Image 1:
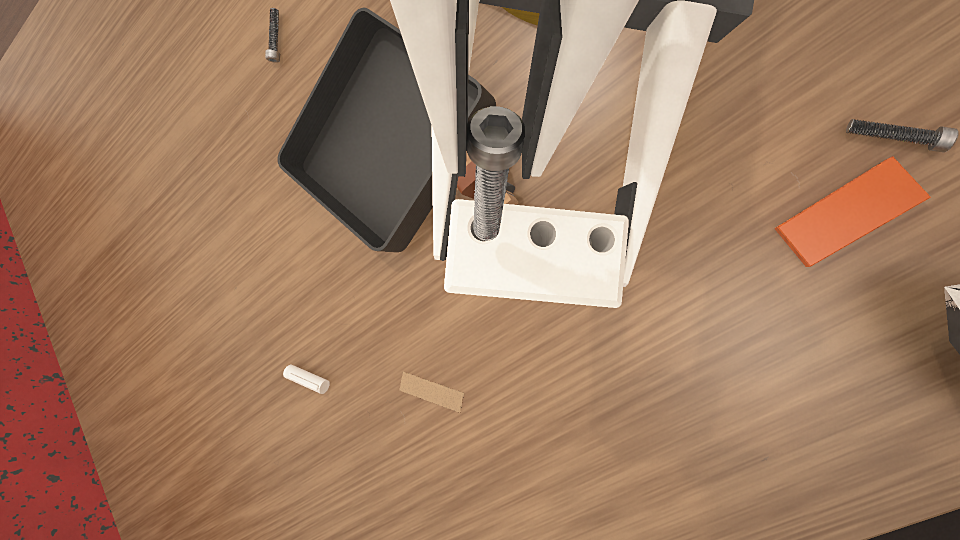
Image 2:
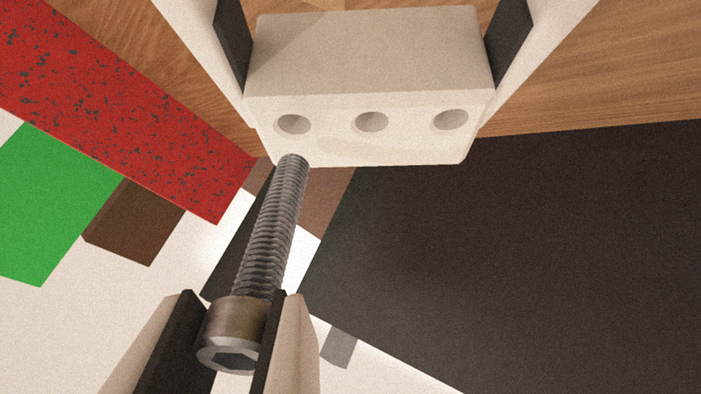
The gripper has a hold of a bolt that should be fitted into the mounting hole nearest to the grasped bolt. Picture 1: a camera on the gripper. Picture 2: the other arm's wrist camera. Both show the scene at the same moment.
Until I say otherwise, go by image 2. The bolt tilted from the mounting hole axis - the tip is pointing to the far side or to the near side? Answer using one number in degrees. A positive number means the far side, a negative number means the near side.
21
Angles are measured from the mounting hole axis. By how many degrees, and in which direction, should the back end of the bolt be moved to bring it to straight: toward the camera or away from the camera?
21°, away from the camera
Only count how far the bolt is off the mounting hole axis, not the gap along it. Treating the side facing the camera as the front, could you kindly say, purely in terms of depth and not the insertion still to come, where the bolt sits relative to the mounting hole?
Behind it
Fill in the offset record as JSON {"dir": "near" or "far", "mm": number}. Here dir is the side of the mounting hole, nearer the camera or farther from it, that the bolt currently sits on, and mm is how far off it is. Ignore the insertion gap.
{"dir": "far", "mm": 1}
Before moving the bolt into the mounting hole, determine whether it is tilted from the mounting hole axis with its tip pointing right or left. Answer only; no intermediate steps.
right
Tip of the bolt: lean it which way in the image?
Left
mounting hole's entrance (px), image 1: (483, 227)
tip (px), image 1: (486, 229)
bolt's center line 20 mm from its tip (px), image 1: (489, 193)
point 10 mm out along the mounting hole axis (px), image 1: (485, 224)
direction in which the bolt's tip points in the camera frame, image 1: [-0.03, 0.38, 0.92]
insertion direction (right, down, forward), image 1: [-0.04, 0.01, 1.00]
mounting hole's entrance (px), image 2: (294, 127)
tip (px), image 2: (294, 165)
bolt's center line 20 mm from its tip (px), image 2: (275, 227)
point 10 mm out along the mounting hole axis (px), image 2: (291, 162)
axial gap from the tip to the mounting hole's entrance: 10 mm
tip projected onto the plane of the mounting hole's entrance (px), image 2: (297, 131)
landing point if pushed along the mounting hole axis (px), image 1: (484, 232)
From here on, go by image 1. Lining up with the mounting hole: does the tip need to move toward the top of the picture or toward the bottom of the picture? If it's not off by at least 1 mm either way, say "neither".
up
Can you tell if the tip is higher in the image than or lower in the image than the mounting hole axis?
lower
